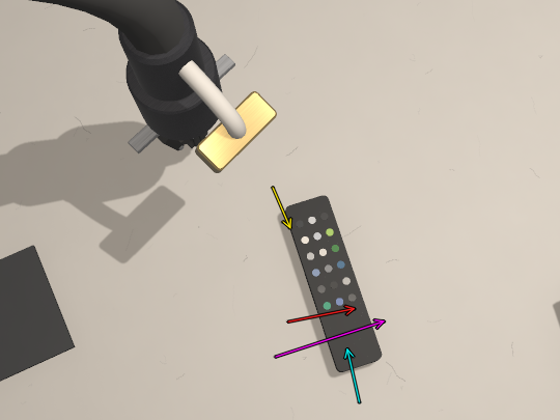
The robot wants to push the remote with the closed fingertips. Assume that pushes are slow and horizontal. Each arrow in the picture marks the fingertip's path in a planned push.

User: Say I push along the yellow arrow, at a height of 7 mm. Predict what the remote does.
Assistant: It slides along with almost no turn.
